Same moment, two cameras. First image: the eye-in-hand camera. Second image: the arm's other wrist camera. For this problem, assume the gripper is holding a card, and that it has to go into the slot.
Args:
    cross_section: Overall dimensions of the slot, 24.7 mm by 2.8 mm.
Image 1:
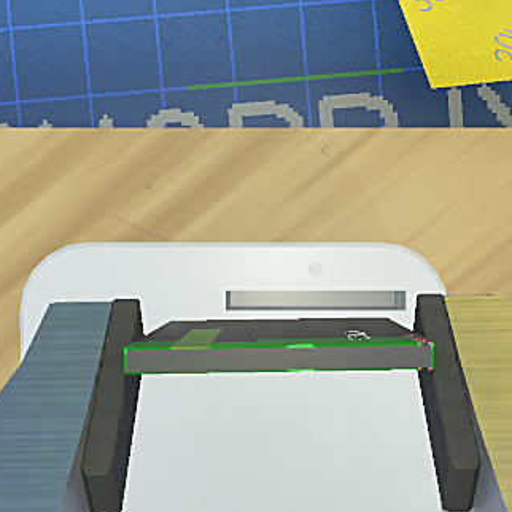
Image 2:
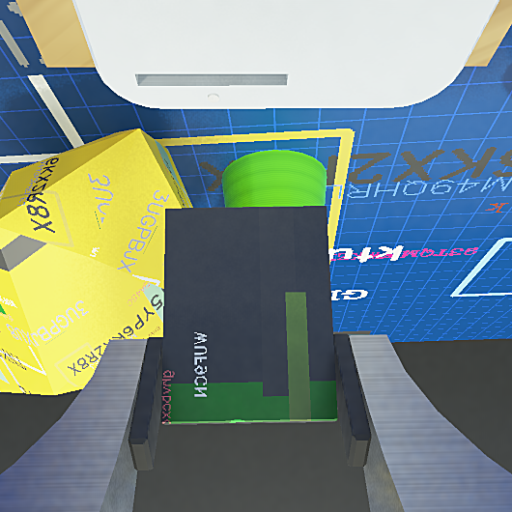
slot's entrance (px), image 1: (316, 300)
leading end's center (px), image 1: (278, 328)
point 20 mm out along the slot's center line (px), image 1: (323, 308)
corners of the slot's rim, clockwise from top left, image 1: (225, 290), (406, 290), (405, 310), (225, 310)
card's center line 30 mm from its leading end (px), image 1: (279, 356)
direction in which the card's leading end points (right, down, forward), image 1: [-0.01, -0.06, 1.00]
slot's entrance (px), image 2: (212, 79)
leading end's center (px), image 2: (246, 209)
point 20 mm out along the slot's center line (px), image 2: (212, 191)
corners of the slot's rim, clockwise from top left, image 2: (134, 74), (288, 73), (286, 85), (137, 86)
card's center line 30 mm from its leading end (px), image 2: (249, 408)
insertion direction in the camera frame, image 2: [-0.02, -0.97, 0.23]
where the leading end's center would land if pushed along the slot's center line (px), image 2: (243, 71)
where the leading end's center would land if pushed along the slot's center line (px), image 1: (278, 314)
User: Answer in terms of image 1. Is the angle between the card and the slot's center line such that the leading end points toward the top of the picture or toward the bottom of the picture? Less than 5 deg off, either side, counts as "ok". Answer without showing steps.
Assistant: ok
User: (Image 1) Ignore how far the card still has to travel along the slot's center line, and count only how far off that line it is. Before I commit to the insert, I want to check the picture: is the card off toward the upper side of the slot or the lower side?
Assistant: It's off toward the lower side in the picture.
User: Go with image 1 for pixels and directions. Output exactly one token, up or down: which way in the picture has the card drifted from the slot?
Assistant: down
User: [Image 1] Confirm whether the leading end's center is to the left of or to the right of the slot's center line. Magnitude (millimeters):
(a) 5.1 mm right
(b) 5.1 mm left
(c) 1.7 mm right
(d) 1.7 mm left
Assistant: b
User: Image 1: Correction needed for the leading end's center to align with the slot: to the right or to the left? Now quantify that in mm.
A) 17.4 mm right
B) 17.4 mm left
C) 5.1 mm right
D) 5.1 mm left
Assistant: C
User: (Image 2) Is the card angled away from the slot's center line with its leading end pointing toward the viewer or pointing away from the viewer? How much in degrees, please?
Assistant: 0 deg
